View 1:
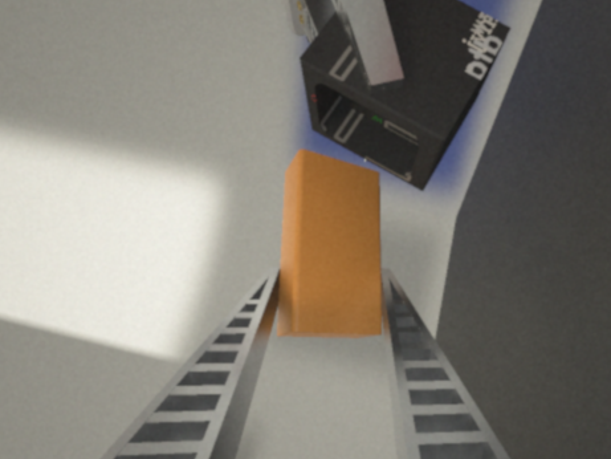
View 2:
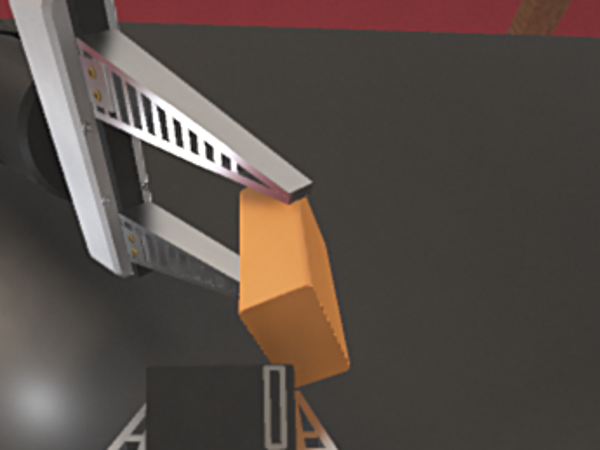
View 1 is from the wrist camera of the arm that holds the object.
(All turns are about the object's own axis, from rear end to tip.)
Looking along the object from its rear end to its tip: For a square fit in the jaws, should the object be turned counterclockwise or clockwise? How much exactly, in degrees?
counterclockwise, 25.9°
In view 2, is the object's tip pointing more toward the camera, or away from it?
toward
